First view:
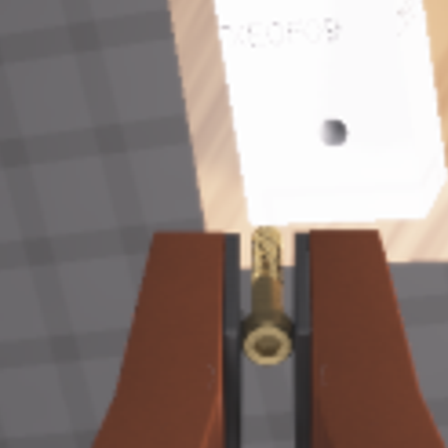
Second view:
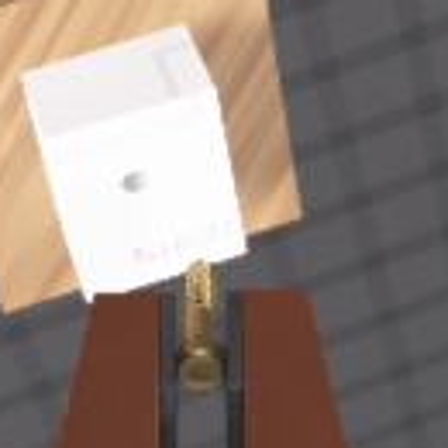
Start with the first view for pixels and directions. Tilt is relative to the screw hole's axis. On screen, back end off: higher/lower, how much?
Lower, 11°
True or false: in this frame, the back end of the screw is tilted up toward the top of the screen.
False
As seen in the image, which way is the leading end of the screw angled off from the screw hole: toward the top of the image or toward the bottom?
top
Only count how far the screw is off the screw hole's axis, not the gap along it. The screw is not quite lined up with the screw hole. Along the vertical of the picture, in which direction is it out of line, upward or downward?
Downward
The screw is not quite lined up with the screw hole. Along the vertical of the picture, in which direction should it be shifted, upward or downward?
Upward
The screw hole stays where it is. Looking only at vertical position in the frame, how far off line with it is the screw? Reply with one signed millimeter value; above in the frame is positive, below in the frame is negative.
-4.0 mm
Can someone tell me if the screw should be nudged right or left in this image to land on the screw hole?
It should be nudged right.
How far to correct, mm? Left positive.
-1.8 mm
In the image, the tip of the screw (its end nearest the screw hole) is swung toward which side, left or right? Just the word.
left
